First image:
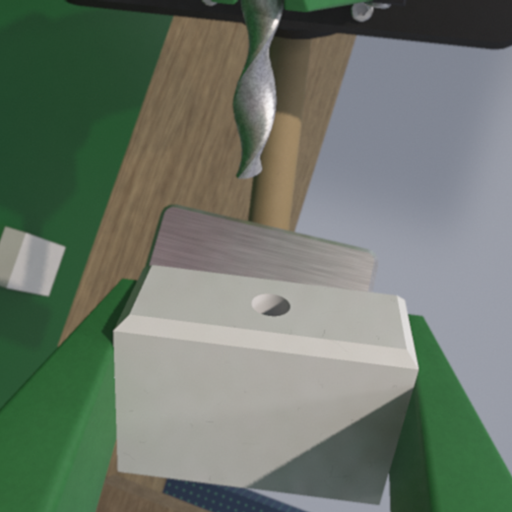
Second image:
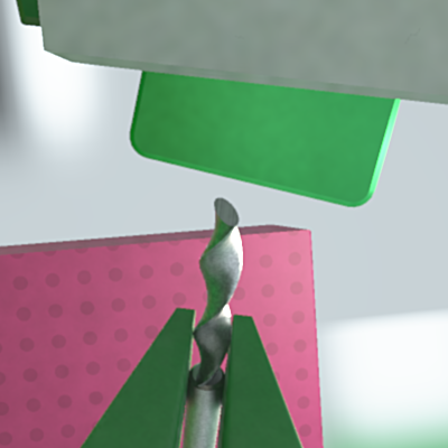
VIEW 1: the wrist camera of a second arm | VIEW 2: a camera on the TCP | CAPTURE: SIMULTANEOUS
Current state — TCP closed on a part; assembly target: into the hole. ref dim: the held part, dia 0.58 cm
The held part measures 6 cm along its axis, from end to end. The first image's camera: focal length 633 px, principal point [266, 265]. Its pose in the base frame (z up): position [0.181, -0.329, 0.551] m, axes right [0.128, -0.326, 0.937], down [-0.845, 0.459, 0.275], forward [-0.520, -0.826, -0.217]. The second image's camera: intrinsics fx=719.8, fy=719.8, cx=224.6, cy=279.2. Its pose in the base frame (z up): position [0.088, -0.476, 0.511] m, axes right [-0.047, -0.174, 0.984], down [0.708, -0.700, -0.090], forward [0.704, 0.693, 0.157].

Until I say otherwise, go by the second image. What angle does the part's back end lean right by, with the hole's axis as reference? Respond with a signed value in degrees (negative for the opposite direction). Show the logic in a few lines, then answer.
Leading end at [226, 211]
50 mm back along its center line: [199, 434]
If it were straight, that would be at [203, 436]
The difference has a component of 3.9 px left
At about 5.78 px/mm, that's 3.9 / 5.78 = 0.7 mm
Its back end leans asin(0.7 / 50) = 1° that way, so its leading end points right
Answer: -1

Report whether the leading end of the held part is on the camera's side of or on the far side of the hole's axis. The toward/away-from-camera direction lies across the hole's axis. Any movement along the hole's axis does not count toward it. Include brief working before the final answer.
Leading end at [226, 211], hole at [295, 50]
Gap along the axis ≈ 22.8 mm
Pushed straight in, it lands at [243, 38]
Its miss has a component of 5.4 px away from the camera
Scale that way ≈ 4.55 px/mm
Offset = 5.4 / 4.55 = 1.2 mm
Answer: far side

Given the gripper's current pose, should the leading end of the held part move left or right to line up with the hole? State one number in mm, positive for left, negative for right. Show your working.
Leading end at [226, 211], hole at [295, 50]
Gap along the axis ≈ 22.8 mm
Pushed straight in, it lands at [243, 38]
Its miss has a component of 52.8 px left
Scale that way ≈ 9.85 px/mm
Offset = 52.8 / 9.85 = 5.4 mm
Answer: -5.4
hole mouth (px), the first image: [271, 304]
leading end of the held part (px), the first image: [249, 172]
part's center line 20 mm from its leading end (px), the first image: [260, 22]
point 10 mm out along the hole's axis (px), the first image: [277, 250]
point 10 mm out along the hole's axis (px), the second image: [282, 134]
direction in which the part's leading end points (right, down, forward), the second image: [0.09, -0.71, -0.70]
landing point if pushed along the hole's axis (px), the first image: [237, 305]
